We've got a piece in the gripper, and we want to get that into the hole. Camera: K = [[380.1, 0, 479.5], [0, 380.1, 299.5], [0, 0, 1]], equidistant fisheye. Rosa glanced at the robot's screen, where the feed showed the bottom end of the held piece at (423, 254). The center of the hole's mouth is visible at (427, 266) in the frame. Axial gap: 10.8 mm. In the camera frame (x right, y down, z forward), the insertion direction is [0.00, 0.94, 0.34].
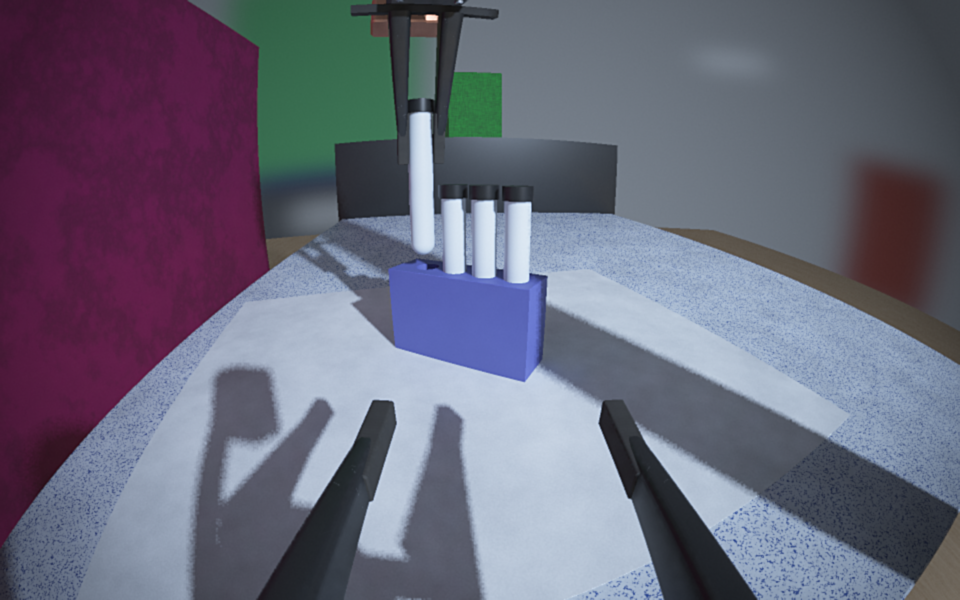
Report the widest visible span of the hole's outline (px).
23
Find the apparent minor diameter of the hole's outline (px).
6
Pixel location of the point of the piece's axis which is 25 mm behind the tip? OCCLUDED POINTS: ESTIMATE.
(422, 218)
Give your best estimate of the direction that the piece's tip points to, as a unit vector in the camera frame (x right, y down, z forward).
[0.00, 0.94, 0.34]
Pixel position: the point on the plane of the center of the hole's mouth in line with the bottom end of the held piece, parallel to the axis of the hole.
(424, 268)
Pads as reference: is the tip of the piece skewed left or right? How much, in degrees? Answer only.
0°
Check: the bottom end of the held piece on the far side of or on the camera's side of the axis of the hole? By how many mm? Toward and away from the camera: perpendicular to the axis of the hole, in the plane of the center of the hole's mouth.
Unclear from this view: somewhere between 10.0 mm to the camera's side and 2.0 mm to the far side. I'd look again from closer, or from another side.
